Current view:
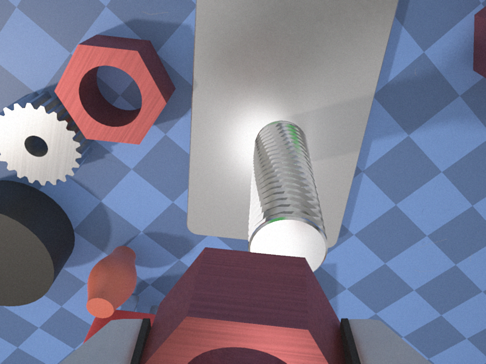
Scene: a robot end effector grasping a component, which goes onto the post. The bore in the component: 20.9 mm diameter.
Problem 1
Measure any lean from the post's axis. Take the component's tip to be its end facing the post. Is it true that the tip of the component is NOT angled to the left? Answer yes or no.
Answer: yes

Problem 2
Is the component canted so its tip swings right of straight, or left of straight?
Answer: Right

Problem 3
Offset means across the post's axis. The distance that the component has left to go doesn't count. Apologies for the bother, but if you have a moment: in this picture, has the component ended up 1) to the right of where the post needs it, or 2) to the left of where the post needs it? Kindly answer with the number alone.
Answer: 2

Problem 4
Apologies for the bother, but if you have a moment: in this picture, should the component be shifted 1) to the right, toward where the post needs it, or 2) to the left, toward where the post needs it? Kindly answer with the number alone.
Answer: 1
